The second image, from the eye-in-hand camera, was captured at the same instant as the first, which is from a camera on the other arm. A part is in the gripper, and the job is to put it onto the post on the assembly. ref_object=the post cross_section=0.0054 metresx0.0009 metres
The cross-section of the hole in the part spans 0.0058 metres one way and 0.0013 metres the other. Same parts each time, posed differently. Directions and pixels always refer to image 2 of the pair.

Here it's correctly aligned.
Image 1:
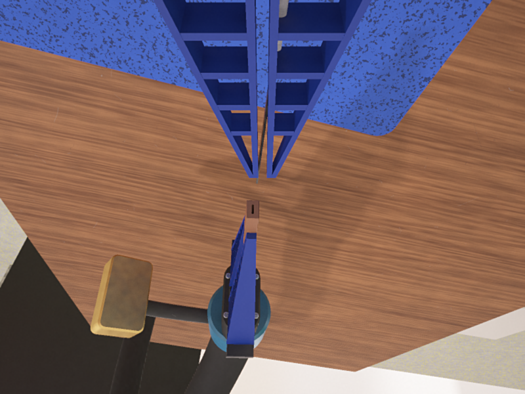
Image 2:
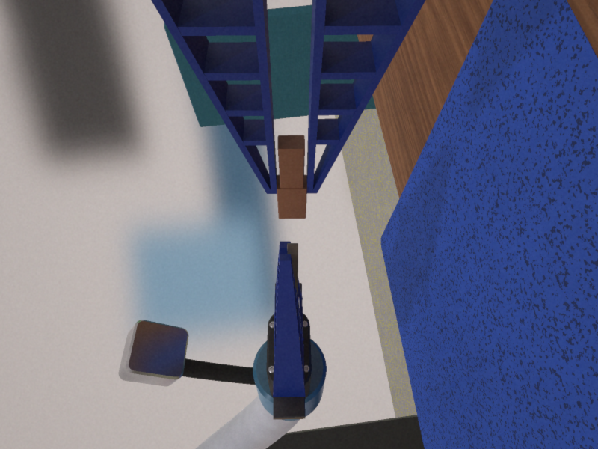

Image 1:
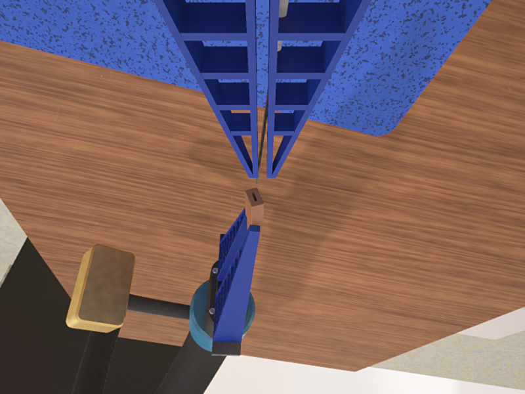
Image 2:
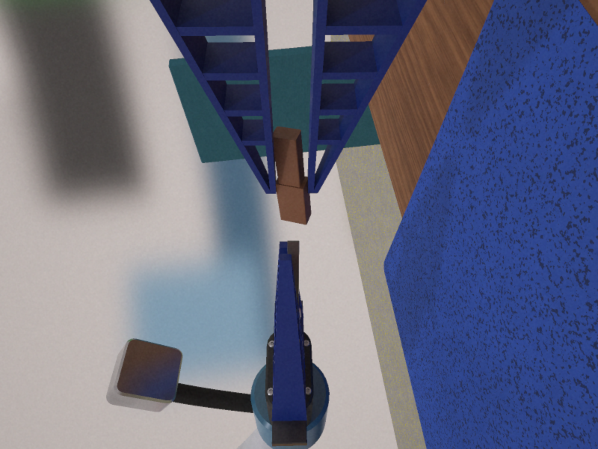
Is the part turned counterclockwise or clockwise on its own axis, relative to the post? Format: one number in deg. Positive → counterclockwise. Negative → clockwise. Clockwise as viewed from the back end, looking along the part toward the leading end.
-20
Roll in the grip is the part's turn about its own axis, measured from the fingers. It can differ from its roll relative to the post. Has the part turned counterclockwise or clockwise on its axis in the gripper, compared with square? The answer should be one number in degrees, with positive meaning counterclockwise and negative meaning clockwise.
-20
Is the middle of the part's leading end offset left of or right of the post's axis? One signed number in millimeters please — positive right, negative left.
+1
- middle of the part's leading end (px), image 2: (296, 216)
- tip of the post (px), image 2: (293, 241)

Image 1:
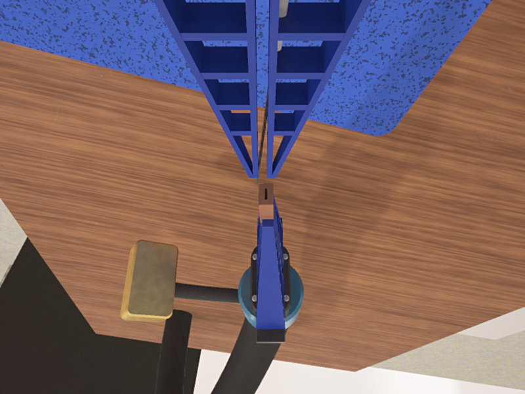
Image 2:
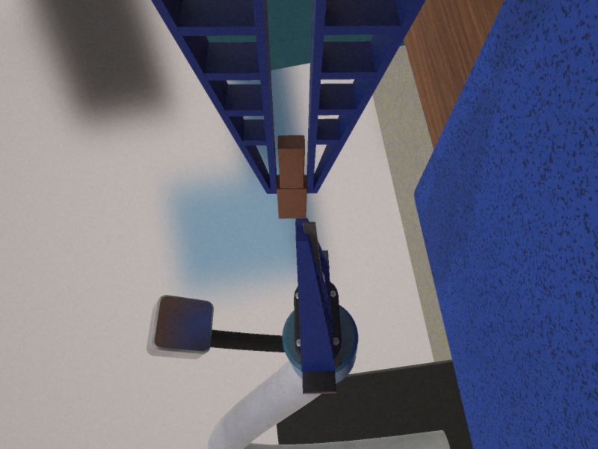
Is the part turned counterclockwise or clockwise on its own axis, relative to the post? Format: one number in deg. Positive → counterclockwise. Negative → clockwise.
0
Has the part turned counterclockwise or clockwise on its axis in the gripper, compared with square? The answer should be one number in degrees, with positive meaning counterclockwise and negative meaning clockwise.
0
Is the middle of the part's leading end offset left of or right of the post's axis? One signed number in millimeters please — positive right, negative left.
-6
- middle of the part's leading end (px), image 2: (292, 212)
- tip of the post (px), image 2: (309, 222)

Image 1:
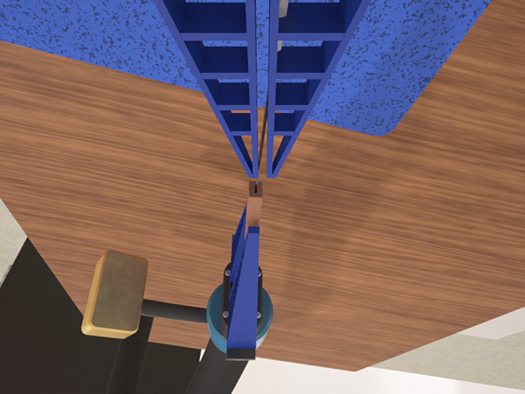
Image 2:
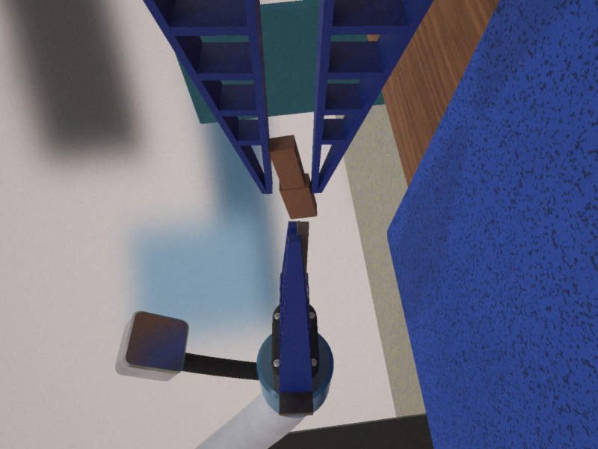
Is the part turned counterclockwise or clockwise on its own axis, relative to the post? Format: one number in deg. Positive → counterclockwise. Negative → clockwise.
0
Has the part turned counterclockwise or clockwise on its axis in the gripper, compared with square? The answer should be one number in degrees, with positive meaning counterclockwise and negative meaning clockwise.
0
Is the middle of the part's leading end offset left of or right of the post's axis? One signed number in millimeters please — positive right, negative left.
0
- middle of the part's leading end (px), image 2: (303, 211)
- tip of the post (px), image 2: (303, 222)

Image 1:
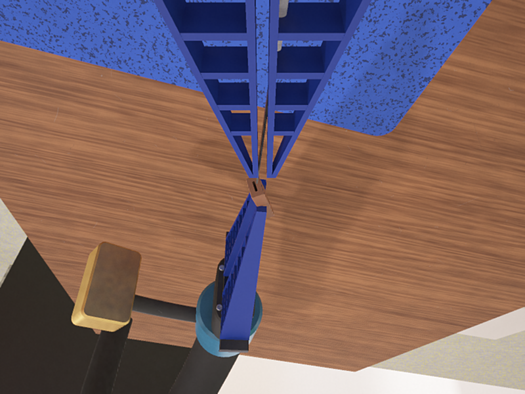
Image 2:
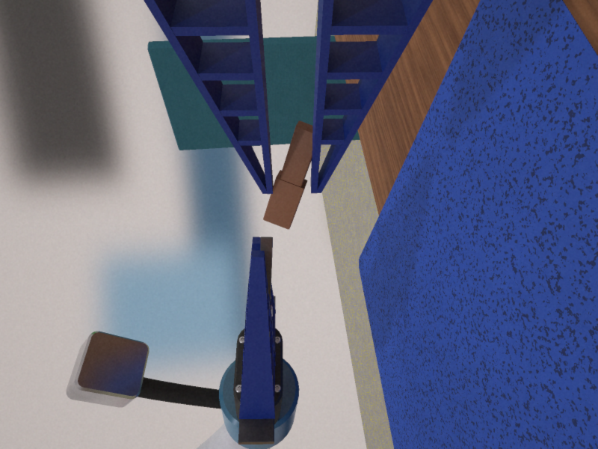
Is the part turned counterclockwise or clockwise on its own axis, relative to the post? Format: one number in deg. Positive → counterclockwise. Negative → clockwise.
-17
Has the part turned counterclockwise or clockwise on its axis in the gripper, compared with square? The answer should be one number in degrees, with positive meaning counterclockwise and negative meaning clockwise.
-14
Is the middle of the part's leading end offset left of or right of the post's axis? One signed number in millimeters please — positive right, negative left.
+4
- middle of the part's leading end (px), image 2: (277, 220)
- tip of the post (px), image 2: (266, 237)
